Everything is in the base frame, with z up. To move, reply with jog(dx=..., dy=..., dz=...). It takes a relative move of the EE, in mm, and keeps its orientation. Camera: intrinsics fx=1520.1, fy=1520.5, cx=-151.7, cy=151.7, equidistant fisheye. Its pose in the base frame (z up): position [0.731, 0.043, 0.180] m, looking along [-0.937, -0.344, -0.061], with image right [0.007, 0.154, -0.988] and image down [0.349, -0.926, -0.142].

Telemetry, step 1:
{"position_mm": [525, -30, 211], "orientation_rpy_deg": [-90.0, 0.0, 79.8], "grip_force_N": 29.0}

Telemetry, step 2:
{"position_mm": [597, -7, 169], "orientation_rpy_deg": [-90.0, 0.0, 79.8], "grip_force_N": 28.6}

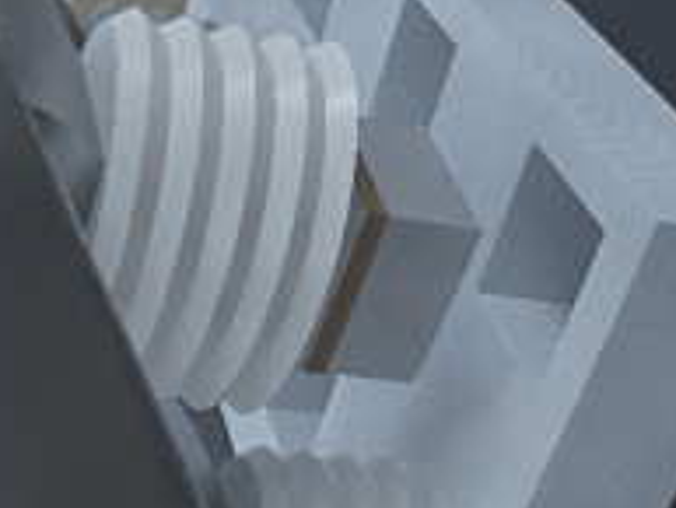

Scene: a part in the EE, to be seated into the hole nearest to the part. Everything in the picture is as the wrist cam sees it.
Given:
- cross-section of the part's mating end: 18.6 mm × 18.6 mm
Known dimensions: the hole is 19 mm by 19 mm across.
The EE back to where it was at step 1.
jog(dx=-72, dy=-23, dz=42)
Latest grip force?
28.6 N
